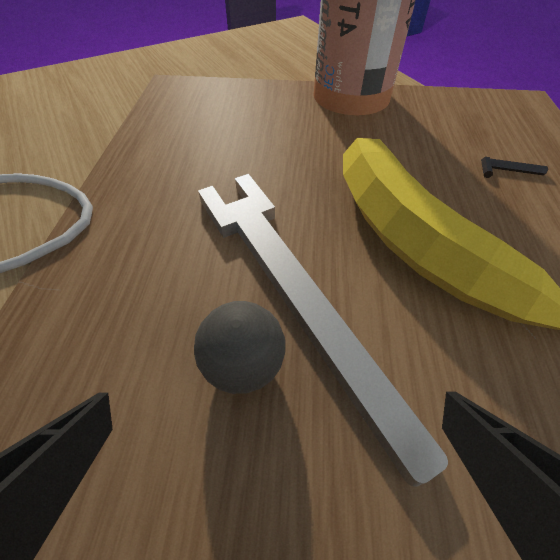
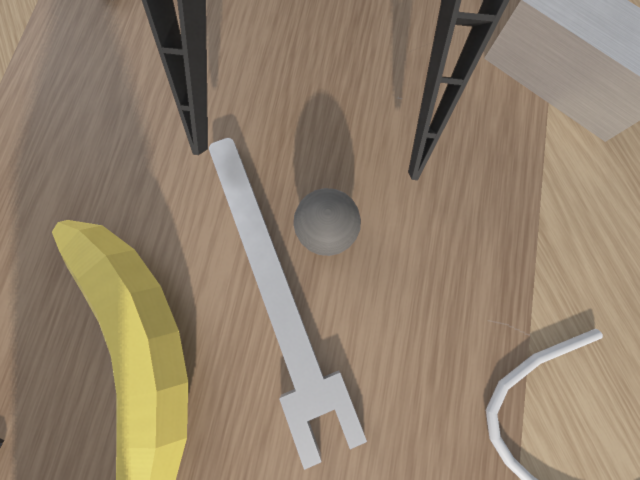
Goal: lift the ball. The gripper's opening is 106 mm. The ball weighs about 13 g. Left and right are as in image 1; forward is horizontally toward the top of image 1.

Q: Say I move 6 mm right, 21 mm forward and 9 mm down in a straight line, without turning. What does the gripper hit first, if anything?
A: Nothing
